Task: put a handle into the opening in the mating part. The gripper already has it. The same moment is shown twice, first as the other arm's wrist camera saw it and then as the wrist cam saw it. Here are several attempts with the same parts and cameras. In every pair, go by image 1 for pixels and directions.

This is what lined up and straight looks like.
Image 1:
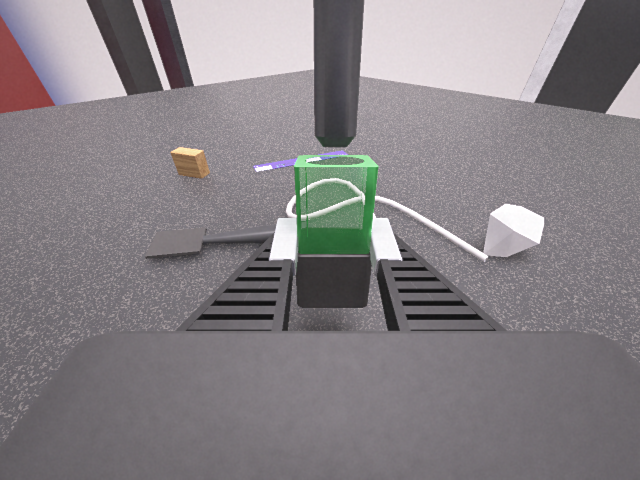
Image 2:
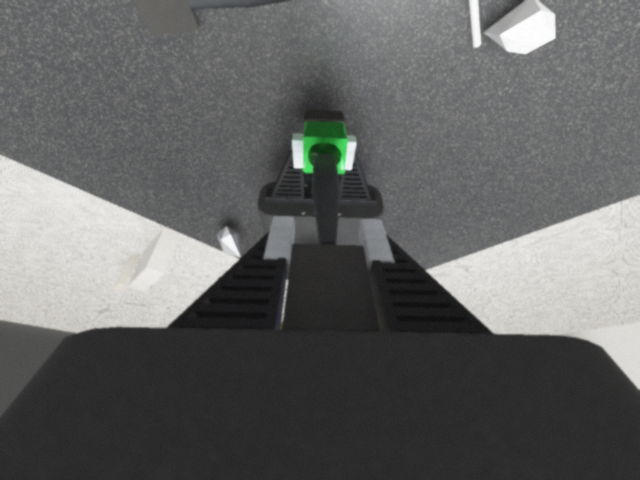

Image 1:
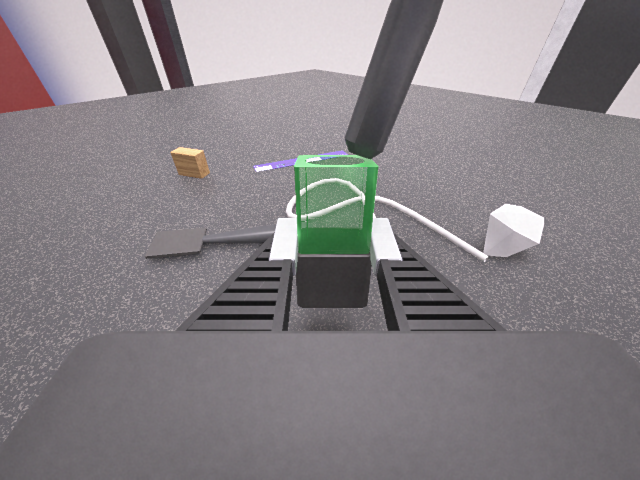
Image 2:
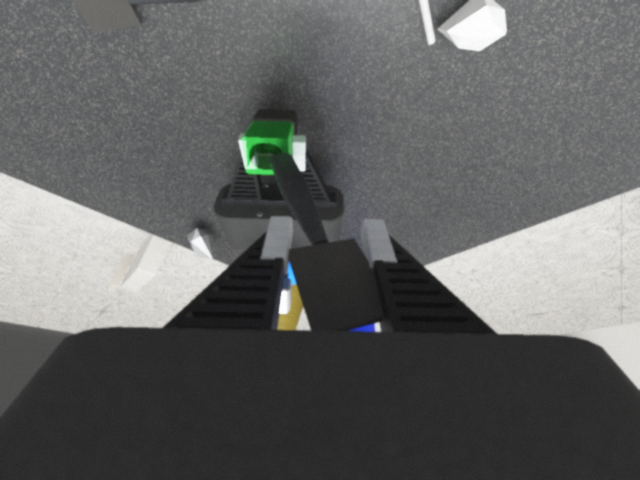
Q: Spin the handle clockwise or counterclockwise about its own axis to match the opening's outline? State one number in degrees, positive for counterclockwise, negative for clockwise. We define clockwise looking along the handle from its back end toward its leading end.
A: 1

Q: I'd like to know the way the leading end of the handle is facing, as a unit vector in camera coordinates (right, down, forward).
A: [-0.30, 0.84, 0.45]

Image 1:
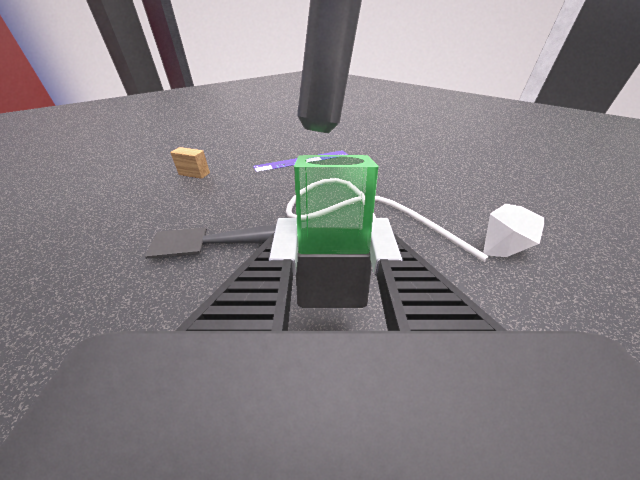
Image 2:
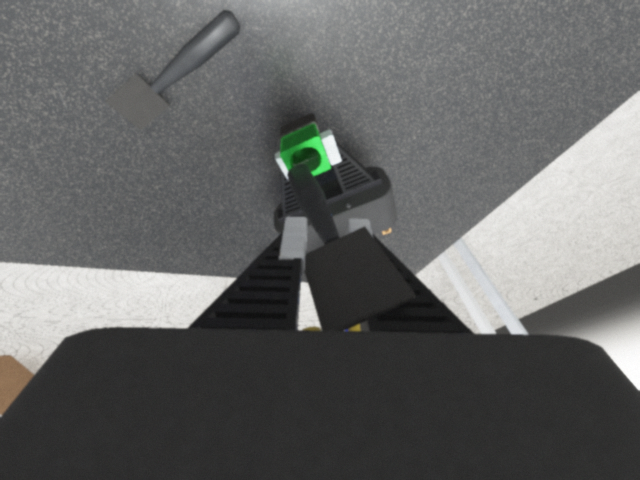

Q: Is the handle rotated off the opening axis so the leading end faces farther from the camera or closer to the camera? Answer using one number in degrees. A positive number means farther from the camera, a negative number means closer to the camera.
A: 0

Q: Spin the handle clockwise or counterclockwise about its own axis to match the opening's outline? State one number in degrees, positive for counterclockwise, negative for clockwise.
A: 1

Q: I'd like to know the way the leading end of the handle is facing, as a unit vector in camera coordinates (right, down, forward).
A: [-0.16, 0.88, 0.45]

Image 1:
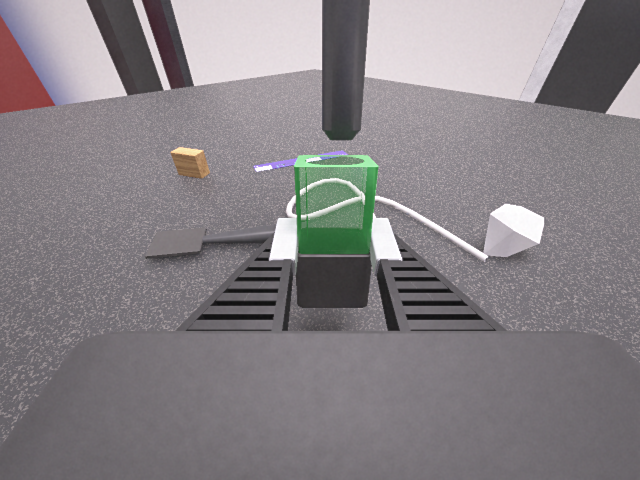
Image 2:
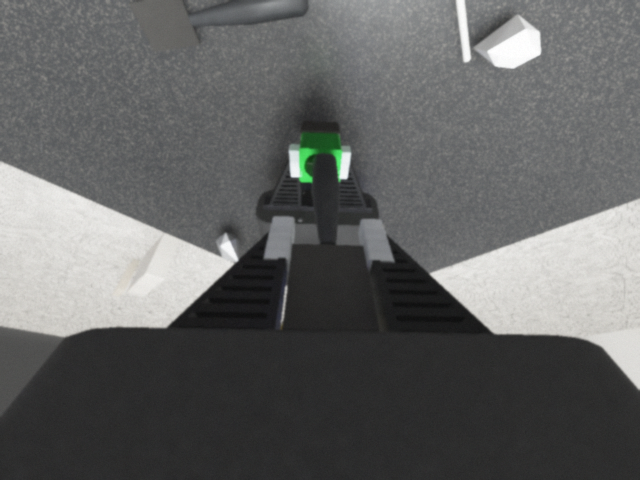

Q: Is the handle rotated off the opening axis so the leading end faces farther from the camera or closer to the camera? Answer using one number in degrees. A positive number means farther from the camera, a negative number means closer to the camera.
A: 1

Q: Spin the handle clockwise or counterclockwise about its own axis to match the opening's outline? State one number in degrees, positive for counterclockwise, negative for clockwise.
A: 0

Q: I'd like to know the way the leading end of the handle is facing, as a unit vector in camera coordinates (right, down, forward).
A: [0.00, 0.88, 0.48]

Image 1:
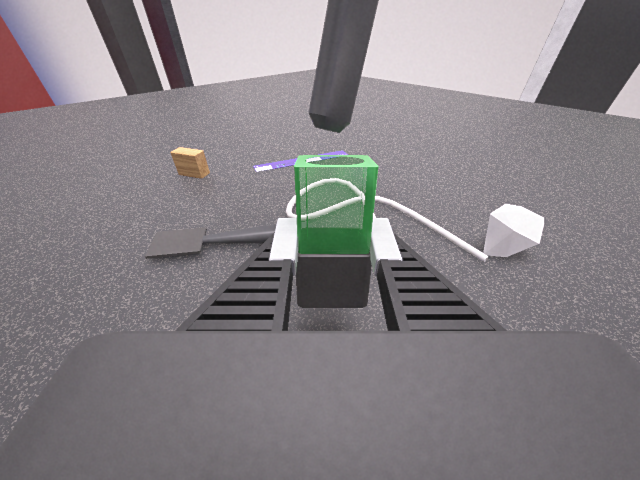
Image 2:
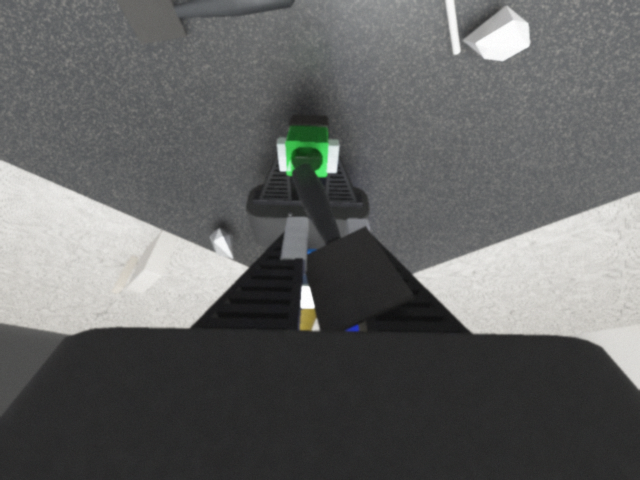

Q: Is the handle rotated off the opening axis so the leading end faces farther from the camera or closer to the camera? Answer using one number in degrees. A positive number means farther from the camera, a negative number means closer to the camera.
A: -6

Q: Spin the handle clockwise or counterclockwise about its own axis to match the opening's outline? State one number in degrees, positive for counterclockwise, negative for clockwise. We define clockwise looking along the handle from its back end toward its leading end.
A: -25

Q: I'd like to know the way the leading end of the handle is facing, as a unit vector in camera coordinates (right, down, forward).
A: [-0.21, 0.91, 0.36]

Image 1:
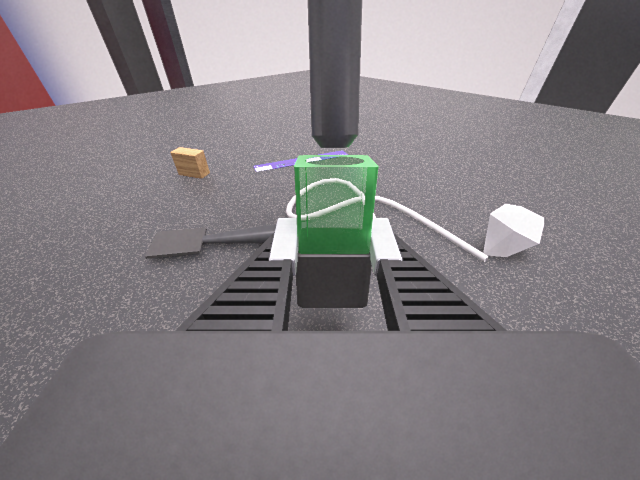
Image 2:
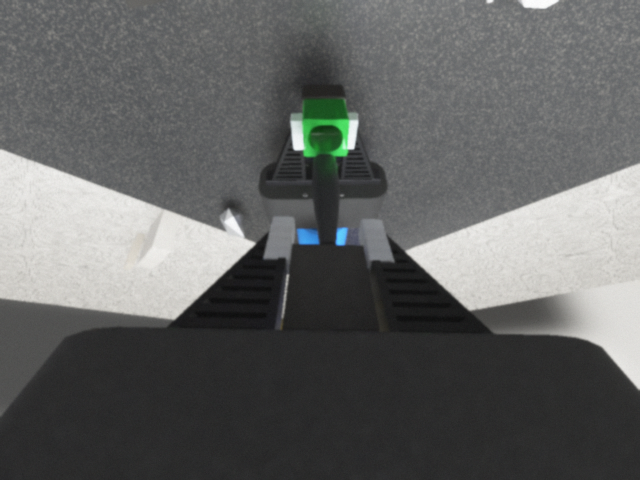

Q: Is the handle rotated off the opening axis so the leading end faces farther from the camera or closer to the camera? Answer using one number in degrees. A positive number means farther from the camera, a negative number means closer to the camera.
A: -7

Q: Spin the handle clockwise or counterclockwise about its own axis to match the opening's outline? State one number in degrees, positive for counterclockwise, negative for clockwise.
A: 2

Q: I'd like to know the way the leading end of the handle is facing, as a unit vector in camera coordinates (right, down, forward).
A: [0.02, 0.94, 0.35]
